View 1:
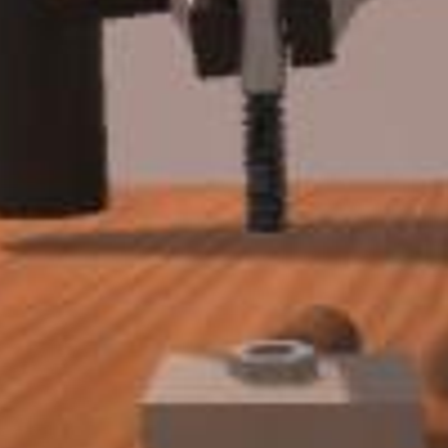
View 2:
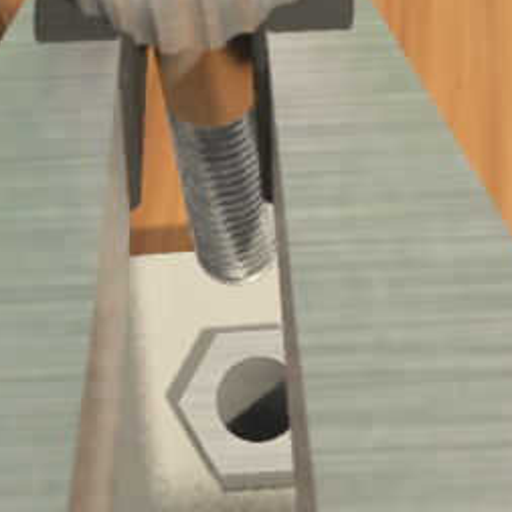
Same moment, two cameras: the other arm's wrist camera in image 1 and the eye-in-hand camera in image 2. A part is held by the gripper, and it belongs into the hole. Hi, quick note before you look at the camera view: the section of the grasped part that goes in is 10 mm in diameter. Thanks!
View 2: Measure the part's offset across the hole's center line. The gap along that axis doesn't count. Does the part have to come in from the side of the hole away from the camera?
Yes
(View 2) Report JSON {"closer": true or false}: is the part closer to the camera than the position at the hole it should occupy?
{"closer": false}
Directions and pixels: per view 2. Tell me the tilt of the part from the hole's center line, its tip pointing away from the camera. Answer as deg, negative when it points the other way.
0
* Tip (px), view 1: (267, 233)
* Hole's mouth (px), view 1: (271, 350)
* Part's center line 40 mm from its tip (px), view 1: (262, 41)
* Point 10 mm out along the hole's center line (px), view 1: (270, 306)
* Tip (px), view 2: (237, 247)
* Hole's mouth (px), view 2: (258, 398)
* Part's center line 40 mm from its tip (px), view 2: (199, 23)
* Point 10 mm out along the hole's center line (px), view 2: (251, 359)
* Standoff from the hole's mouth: 26.8 mm
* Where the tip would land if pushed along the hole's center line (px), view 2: (256, 360)
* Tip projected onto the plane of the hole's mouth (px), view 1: (270, 356)
